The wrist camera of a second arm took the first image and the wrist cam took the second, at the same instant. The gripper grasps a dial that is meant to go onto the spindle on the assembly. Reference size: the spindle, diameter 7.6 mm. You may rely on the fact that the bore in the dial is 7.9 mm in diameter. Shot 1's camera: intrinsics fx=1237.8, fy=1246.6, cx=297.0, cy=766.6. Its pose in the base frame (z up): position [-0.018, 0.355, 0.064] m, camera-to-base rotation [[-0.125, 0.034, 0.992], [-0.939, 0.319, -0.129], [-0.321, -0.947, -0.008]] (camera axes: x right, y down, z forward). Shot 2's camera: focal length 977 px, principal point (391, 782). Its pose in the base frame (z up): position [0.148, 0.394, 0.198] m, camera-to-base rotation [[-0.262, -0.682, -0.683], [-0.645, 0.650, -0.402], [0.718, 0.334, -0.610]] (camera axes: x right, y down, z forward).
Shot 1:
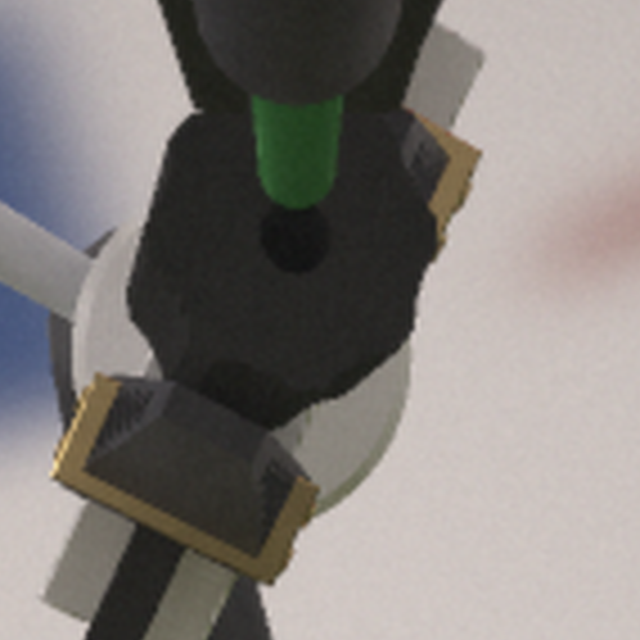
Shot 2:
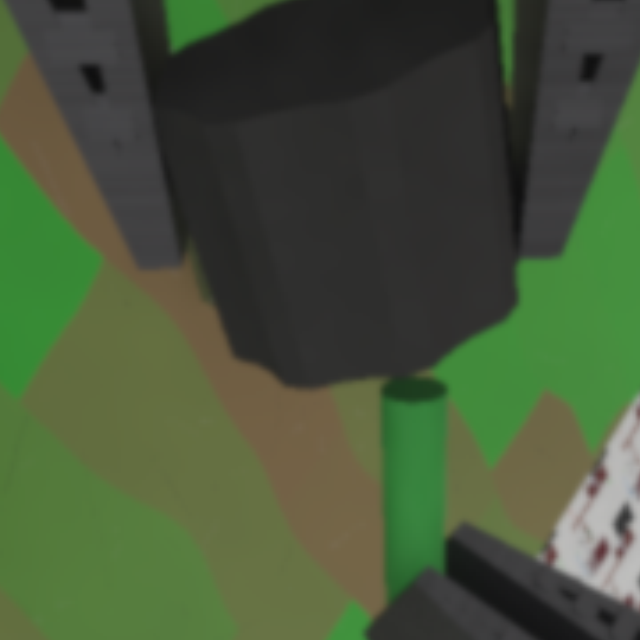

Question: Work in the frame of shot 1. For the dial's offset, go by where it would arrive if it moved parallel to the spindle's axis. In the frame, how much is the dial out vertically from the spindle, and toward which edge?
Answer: 4.4 mm, toward the bottom edge
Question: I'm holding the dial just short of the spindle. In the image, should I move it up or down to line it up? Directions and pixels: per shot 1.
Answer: up
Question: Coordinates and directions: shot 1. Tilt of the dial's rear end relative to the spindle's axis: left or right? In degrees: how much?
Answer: left, 12°
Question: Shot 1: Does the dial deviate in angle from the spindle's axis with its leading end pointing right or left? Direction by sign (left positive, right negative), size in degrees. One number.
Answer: -12
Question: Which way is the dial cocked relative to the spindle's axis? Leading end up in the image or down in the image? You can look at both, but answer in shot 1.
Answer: up
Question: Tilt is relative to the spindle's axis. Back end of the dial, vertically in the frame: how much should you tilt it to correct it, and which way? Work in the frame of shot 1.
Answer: 6°, up
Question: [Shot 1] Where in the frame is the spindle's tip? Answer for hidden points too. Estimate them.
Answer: (297, 167)
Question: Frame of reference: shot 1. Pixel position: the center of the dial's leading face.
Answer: (295, 235)
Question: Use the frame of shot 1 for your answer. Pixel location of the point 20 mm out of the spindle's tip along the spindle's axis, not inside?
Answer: (297, 218)
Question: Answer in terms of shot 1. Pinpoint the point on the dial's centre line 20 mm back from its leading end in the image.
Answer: (260, 290)
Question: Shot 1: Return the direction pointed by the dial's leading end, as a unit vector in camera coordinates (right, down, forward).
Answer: [0.22, 0.08, -0.97]
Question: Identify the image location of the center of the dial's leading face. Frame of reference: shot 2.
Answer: (374, 304)
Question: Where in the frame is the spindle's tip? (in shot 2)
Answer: (413, 389)
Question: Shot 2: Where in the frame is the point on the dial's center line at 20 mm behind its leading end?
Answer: (328, 88)
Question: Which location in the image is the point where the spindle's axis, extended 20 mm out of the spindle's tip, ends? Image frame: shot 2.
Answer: (413, 182)
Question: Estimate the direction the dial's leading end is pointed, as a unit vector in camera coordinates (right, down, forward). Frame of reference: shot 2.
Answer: [0.20, 0.60, 0.78]
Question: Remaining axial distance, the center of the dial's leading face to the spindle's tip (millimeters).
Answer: 8.5 mm
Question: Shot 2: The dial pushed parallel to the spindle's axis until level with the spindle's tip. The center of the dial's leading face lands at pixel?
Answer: (376, 384)
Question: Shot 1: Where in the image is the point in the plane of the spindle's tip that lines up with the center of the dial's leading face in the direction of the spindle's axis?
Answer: (295, 215)
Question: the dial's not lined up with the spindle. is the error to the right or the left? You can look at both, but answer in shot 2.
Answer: to the left
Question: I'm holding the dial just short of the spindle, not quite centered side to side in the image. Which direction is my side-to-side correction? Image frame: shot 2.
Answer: Rightward.
